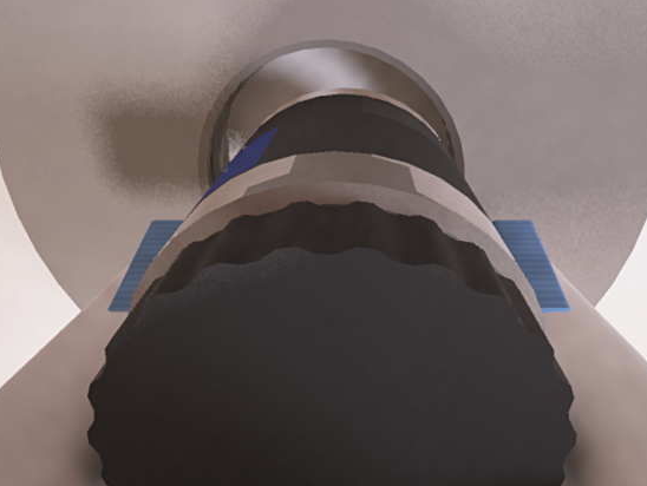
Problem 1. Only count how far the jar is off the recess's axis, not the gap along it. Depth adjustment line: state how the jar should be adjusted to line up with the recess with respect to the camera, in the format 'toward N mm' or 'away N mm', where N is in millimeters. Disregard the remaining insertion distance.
toward 2.7 mm
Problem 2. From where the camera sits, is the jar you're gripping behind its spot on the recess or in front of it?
Behind
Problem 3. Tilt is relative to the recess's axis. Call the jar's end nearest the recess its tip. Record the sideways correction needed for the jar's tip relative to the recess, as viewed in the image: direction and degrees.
Right, 2°
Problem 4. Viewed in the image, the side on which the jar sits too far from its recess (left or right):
Right
